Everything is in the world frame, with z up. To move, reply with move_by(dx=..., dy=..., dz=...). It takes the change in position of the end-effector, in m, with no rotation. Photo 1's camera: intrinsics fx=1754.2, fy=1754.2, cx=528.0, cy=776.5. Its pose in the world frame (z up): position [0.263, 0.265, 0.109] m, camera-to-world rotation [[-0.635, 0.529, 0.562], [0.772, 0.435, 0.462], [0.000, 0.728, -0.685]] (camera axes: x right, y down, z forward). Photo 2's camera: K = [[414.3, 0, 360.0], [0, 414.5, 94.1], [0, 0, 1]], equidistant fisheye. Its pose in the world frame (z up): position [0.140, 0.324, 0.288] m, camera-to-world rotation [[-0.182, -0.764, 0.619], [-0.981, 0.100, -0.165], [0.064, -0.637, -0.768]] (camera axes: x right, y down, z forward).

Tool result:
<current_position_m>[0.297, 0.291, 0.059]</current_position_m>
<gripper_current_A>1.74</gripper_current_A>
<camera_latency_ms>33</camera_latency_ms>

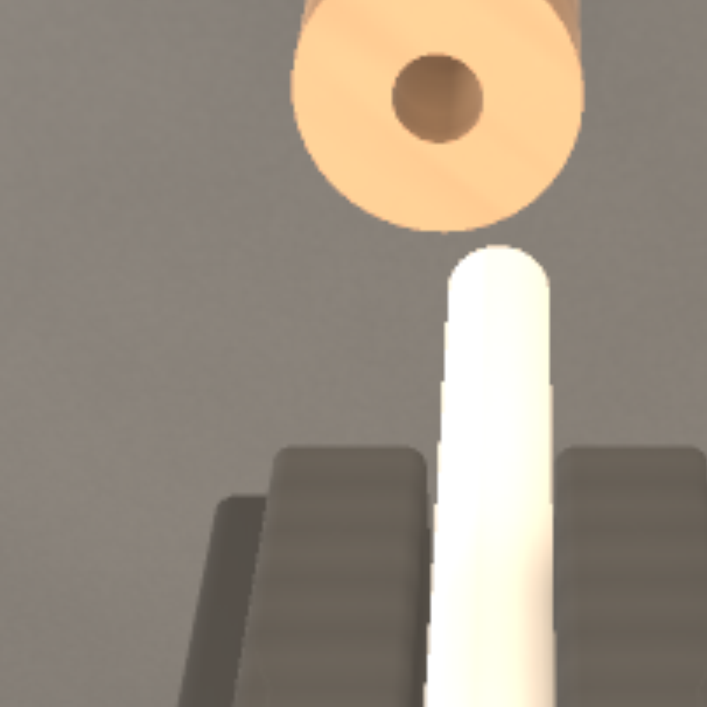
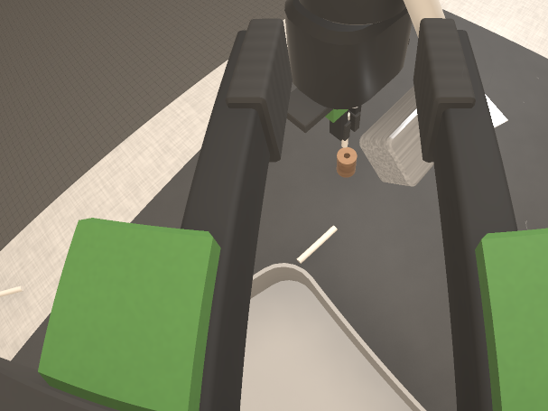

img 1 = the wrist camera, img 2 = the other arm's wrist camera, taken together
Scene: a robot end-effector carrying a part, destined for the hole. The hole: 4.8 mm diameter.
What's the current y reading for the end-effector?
0.291
